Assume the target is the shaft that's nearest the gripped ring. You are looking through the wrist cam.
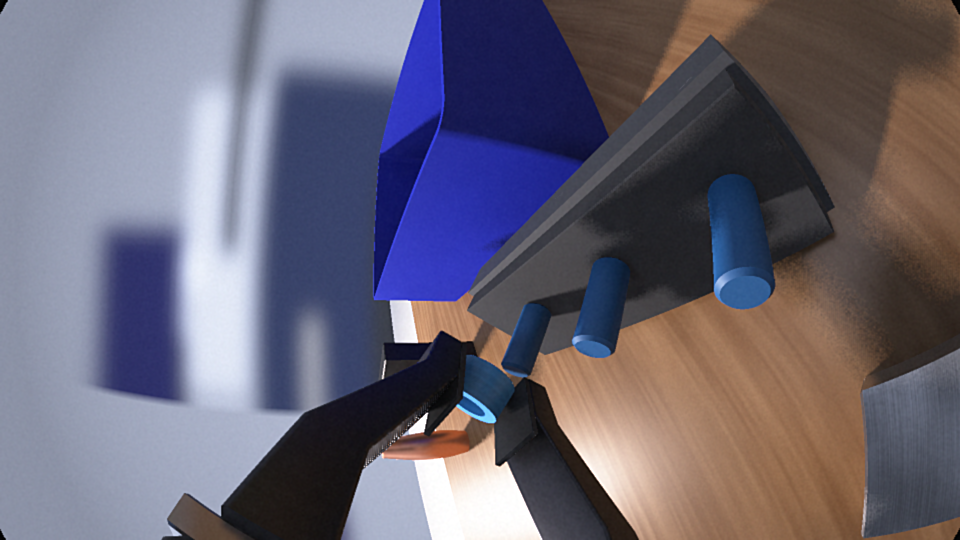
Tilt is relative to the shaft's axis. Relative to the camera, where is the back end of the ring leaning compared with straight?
Toward the camera

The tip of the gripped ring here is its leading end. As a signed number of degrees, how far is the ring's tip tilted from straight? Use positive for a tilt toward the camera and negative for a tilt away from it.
-6°

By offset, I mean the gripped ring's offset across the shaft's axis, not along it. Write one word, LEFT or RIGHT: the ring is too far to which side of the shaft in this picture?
LEFT

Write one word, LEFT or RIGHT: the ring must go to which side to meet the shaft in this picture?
RIGHT

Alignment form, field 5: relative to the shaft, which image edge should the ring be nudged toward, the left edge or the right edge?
Right edge

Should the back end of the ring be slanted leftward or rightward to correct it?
It should be slanted rightward.
